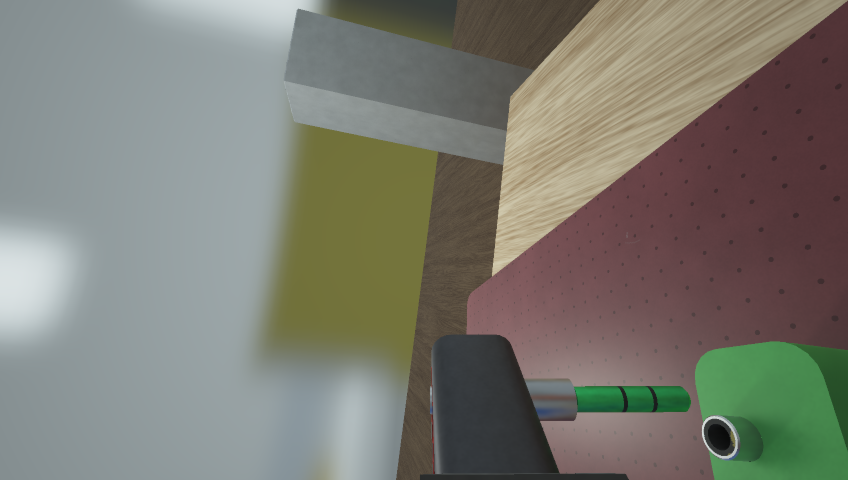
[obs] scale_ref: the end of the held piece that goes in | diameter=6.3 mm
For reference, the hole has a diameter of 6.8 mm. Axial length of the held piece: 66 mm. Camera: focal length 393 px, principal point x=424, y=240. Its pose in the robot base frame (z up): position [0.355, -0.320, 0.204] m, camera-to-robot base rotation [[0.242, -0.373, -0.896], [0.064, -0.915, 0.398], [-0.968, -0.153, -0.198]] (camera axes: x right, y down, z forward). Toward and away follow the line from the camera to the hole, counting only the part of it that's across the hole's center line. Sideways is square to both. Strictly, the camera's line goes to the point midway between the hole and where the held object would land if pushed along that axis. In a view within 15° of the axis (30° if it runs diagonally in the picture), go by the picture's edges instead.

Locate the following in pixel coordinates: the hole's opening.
x=718, y=436
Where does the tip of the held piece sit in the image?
x=685, y=398
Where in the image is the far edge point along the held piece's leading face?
x=680, y=398
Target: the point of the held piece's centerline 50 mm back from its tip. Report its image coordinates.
x=492, y=399
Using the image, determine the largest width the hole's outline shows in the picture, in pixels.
29 px
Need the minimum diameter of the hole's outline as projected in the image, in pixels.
20 px
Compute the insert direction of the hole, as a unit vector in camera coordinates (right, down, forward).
[0.97, 0.15, 0.20]
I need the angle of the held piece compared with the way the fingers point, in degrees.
90 deg
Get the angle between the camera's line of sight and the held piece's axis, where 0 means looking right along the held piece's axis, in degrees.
59 deg
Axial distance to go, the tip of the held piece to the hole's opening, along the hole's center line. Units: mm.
19.9 mm
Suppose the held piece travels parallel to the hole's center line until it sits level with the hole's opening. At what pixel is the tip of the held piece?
x=746, y=404
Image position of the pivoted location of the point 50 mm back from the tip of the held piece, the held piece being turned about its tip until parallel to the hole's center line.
x=507, y=383
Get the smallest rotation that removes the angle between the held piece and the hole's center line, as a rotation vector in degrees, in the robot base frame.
[-4, 14, 0]
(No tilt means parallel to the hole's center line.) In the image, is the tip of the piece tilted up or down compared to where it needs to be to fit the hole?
up
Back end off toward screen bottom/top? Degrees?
Toward screen bottom, 4°
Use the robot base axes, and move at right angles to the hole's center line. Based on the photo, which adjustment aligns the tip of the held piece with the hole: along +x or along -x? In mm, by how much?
-x, 10.5 mm
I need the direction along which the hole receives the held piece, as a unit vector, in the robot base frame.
[0.00, 0.00, -1.00]
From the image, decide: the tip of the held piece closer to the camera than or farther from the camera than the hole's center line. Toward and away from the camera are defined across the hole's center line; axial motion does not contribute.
closer
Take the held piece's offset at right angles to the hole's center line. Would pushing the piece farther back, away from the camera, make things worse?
No
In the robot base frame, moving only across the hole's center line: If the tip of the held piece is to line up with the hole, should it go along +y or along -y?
-y
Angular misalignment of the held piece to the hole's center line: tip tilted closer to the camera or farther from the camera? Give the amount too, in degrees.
closer, 14 deg
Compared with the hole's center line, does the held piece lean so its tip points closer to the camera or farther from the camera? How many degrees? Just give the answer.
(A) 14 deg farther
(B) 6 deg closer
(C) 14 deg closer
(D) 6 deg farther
C
